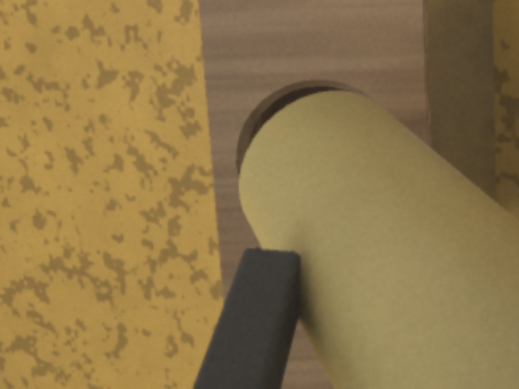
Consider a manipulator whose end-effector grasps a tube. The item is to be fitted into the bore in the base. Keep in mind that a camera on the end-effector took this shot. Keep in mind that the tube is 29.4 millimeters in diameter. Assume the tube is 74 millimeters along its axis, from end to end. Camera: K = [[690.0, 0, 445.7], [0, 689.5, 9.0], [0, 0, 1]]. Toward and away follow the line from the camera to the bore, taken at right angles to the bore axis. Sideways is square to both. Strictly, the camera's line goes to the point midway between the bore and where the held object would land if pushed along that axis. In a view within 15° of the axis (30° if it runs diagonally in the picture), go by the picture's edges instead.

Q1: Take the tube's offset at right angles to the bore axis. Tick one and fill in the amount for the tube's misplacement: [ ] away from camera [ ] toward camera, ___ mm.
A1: Toward camera, 6.3 mm
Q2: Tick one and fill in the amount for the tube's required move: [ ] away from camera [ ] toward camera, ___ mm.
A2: Away from camera, 6.3 mm
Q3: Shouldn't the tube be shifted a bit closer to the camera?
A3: No
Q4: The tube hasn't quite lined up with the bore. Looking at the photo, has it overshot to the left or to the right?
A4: It has overshot to the right.
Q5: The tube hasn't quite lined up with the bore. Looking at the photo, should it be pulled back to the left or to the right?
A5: It should be pulled back to the left.
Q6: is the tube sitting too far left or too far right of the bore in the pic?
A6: too far right
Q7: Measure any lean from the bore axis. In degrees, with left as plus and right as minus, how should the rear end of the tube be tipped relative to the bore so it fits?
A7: +28°
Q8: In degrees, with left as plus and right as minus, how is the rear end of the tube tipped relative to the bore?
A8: -28°
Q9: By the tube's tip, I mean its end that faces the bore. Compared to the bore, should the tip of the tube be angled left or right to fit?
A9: Right.
